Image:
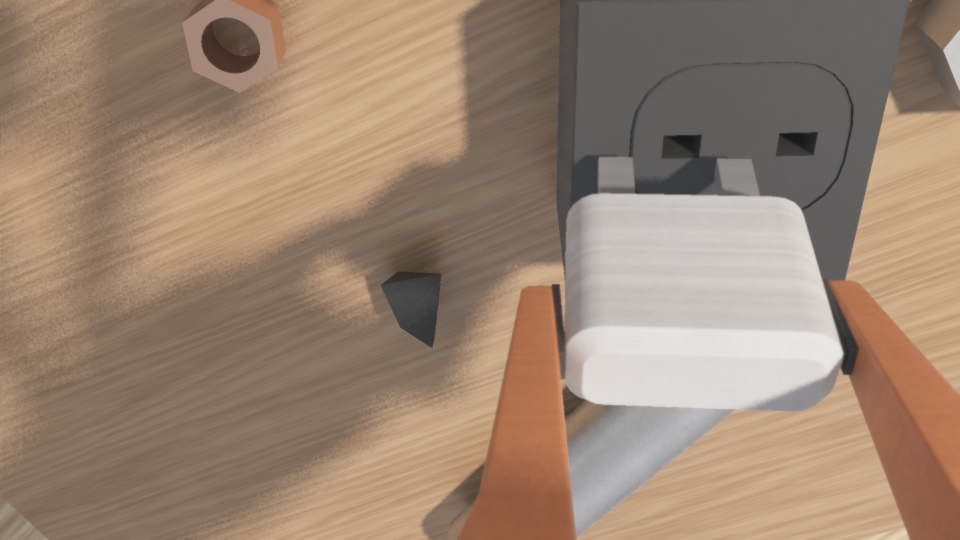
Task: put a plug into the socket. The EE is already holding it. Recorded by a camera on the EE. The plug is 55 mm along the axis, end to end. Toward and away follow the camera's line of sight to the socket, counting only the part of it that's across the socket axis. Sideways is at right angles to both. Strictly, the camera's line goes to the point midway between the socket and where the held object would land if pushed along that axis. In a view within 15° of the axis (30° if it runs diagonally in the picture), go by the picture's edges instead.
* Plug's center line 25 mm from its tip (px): (684,250)

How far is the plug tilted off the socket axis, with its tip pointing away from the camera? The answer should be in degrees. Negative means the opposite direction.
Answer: -5
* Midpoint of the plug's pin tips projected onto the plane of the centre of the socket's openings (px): (669,154)
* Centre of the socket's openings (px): (738,145)
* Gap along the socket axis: 4.3 mm

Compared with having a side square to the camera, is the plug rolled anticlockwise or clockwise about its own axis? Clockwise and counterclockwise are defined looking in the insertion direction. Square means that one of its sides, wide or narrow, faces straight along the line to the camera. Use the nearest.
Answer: Clockwise
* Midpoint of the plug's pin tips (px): (673,165)
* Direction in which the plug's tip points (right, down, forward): [0.08, -0.66, 0.75]

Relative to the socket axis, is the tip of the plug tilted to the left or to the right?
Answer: Right
